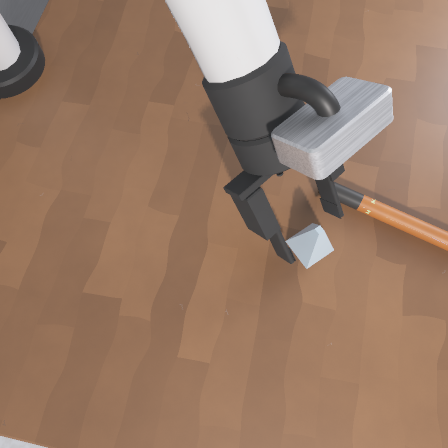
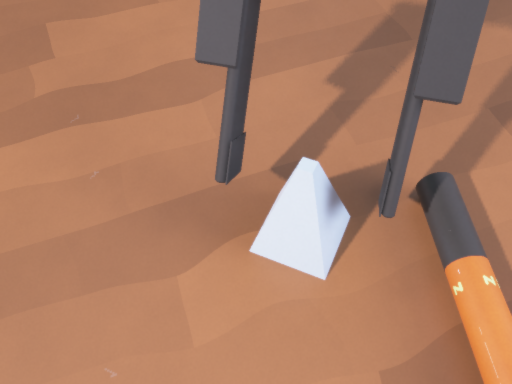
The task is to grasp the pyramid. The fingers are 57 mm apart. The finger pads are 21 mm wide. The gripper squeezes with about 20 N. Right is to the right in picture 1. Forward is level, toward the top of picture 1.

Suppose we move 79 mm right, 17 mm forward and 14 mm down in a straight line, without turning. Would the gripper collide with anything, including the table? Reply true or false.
true
